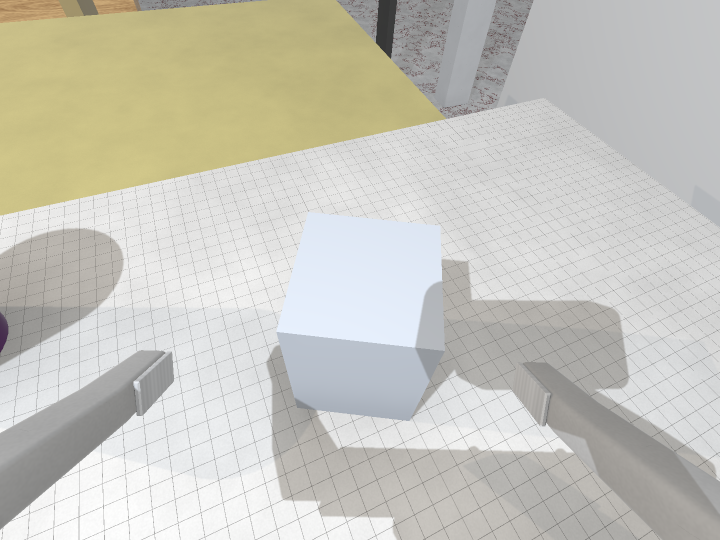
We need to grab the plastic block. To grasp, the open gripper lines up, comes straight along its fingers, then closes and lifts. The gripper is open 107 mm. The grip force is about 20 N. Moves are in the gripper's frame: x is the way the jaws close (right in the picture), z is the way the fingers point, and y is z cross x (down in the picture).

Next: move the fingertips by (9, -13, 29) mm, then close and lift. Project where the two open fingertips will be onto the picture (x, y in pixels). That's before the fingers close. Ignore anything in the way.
(229, 299) and (509, 309)

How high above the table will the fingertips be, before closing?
54 mm

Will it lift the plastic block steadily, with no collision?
Yes.

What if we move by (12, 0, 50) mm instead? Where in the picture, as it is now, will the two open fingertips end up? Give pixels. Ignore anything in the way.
(254, 314) and (494, 322)

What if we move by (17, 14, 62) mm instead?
(270, 333) and (492, 340)
